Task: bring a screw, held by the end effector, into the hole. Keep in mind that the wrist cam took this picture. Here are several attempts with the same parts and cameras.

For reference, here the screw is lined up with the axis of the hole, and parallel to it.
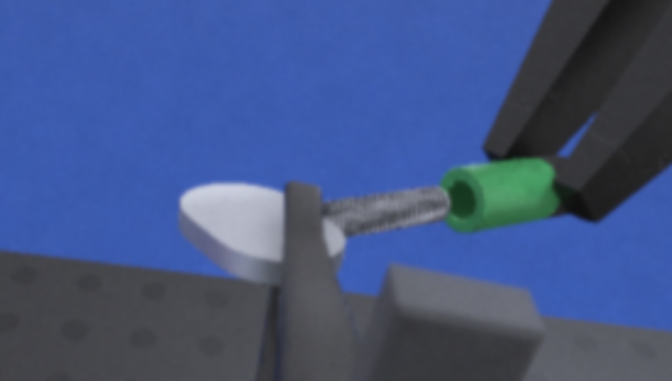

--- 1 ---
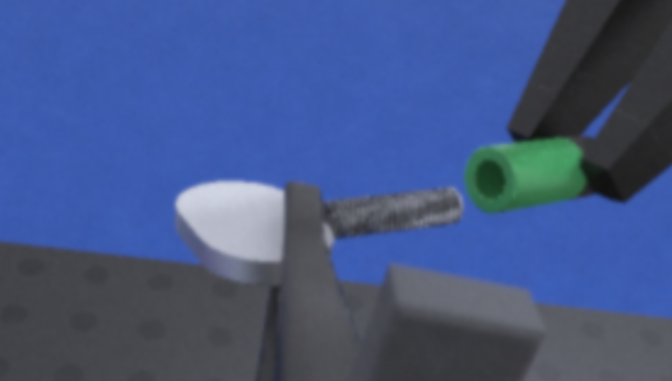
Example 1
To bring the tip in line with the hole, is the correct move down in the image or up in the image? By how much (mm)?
up, 4.1 mm
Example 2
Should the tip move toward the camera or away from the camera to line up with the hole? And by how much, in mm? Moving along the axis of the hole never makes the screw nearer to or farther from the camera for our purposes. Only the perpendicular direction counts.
away, 0.2 mm
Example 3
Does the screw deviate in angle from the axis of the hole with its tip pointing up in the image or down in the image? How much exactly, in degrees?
down, 2 degrees
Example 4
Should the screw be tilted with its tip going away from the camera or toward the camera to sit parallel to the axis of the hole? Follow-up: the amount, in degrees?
away, 9 degrees
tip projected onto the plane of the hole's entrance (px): (492, 198)
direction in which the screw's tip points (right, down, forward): [0.90, -0.09, 0.43]
